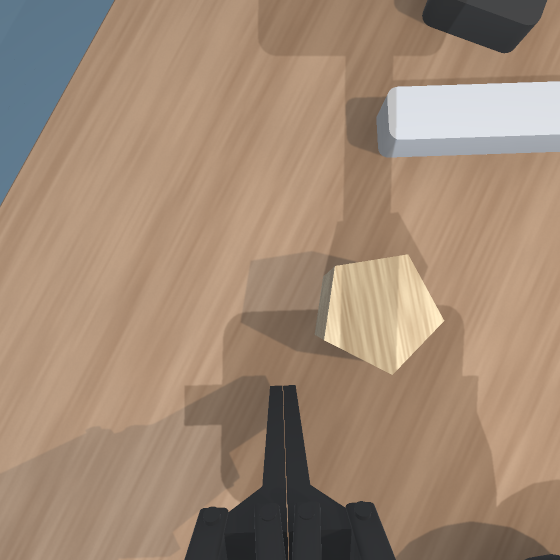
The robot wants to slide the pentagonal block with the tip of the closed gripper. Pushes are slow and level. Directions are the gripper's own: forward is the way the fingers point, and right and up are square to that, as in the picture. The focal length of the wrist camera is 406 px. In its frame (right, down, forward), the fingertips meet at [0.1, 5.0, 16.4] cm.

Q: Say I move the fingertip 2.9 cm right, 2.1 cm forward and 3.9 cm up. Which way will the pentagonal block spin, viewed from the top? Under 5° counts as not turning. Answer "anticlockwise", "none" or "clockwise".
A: clockwise
